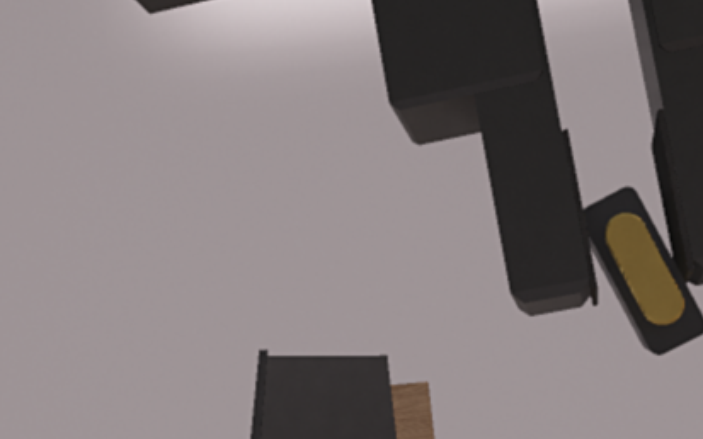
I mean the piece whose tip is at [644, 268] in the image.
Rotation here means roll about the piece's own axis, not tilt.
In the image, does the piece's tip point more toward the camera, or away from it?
toward
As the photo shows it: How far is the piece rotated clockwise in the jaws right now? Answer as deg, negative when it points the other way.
-17
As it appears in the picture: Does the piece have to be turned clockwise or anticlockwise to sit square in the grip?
clockwise
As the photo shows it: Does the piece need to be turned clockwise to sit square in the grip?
yes
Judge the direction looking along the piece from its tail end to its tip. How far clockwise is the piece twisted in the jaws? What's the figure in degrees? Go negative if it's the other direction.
+17
